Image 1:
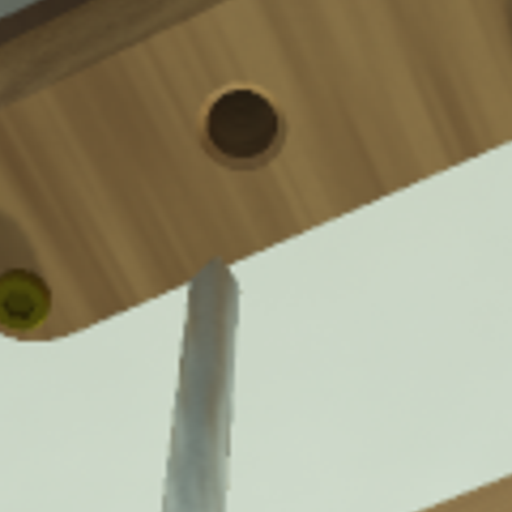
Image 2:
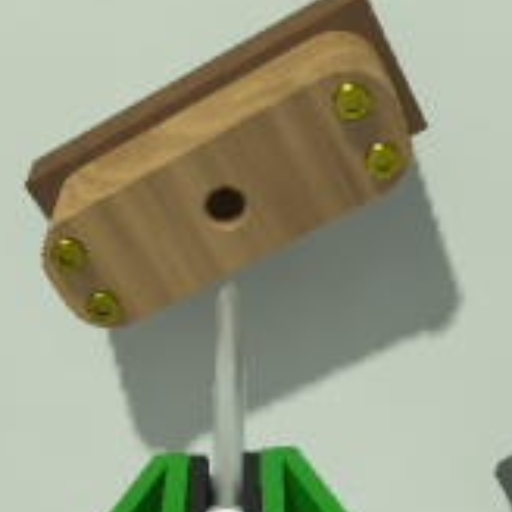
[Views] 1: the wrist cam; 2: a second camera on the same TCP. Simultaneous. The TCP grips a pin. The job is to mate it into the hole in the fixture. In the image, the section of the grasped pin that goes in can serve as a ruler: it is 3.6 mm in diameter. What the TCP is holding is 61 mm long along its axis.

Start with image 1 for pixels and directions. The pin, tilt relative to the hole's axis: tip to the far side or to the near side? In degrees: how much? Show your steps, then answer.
If it were straight, the pin would be seen about 24° from end-on
It's seen about 24° from end-on
Its back end leans 24 - 24 = 0°
Answer: 0°
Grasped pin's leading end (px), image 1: (217,259)
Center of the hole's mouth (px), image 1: (242,127)
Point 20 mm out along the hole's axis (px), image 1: (235,218)
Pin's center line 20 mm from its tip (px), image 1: (205,388)
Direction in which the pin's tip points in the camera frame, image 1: [0.00, -0.56, 0.83]
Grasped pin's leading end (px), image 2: (230,282)
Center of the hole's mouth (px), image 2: (225,207)
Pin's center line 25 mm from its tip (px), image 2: (229,368)
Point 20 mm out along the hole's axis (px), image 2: (223,259)
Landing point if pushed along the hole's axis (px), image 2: (232,207)
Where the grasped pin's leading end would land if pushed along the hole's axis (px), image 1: (229,127)
